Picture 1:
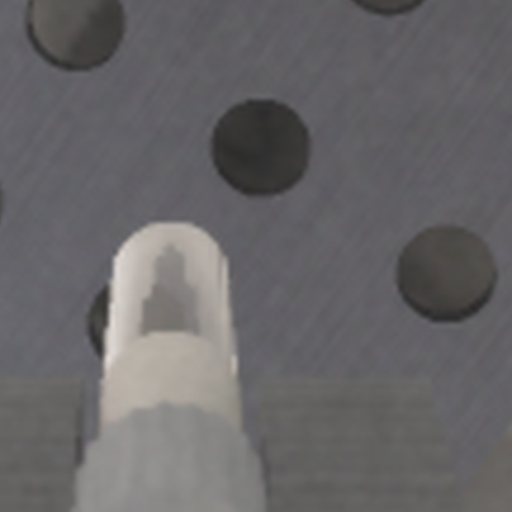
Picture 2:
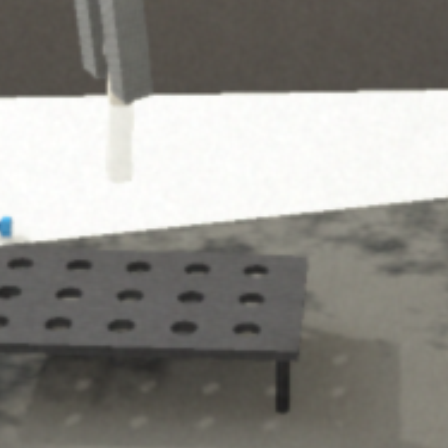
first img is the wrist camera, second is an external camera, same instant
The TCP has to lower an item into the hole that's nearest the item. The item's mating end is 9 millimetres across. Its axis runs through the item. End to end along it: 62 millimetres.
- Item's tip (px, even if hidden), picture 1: [170, 274]
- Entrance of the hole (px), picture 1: [260, 148]
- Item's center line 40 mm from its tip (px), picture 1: [170, 449]
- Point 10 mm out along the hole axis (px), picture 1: [256, 171]
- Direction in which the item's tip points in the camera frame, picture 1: [0.00, -0.11, 0.99]
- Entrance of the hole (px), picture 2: [130, 295]
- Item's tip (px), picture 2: [119, 178]
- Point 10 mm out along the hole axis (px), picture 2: [129, 271]
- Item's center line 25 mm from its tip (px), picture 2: [120, 114]
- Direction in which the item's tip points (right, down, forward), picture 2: [-0.09, 0.88, 0.46]
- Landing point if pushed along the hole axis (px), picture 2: [123, 289]
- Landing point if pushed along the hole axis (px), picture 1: [207, 148]

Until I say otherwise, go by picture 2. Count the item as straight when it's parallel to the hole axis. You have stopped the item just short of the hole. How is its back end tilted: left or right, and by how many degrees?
Right, 2°

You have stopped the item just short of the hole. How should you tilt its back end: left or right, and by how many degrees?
Left, 2°

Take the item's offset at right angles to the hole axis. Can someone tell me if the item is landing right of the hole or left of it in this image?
It's landing left of it.

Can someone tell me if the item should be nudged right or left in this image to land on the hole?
It should be nudged right.

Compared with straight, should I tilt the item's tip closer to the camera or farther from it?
Closer to the camera.

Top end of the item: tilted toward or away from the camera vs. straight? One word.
toward

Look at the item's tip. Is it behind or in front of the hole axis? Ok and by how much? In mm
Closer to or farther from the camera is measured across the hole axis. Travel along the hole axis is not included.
Behind, 5 mm

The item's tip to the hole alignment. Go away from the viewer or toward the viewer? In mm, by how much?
Toward, 5 mm

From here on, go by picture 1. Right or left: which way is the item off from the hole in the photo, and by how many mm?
Left, 5 mm

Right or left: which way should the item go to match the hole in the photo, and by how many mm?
Right, 5 mm
